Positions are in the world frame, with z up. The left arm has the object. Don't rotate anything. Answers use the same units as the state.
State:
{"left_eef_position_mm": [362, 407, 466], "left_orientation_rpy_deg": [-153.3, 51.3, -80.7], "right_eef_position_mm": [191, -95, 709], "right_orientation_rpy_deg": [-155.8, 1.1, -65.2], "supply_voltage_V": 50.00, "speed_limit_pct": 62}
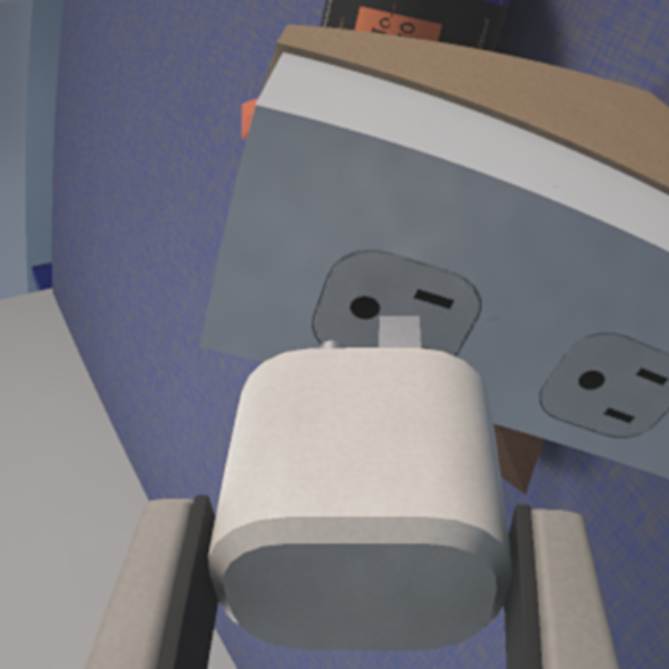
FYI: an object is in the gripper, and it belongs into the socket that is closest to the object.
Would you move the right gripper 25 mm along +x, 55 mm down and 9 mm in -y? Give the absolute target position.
[216, -104, 654]
